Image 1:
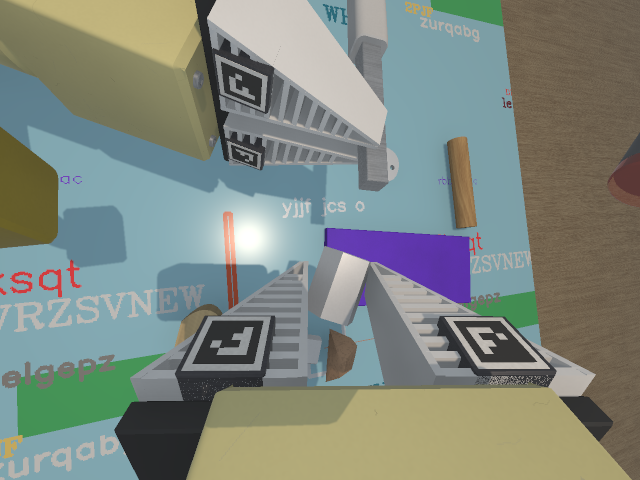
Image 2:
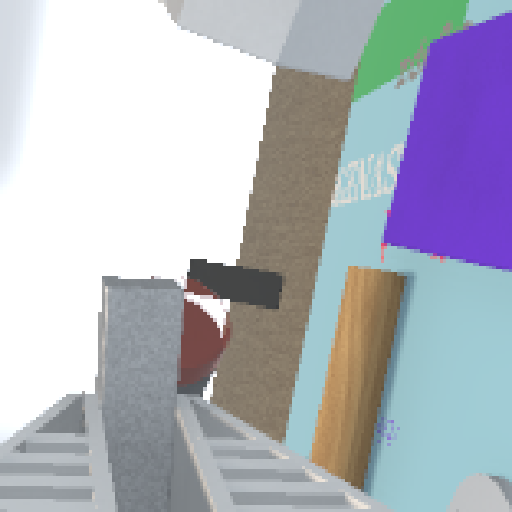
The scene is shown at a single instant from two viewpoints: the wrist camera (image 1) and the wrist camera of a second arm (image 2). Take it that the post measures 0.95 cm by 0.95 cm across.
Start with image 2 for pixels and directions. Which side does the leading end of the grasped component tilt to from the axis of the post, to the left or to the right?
left
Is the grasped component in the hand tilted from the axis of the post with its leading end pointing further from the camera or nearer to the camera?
further
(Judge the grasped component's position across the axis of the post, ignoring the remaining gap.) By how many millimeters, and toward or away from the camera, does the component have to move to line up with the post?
6 mm away from the camera.
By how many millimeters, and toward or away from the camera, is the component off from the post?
6 mm toward the camera.
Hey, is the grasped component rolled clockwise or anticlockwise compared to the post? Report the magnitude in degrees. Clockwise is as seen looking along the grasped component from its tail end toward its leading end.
anticlockwise, 1 degree
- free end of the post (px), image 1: (373, 186)
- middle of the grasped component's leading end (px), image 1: (349, 254)
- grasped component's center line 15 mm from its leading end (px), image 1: (337, 288)
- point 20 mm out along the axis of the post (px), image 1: (375, 232)
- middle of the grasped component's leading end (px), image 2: (253, 45)
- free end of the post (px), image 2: (141, 282)
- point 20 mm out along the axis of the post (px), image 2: (151, 117)
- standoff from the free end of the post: 28 mm
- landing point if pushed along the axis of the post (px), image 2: (233, 295)
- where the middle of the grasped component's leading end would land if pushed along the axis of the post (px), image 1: (347, 193)
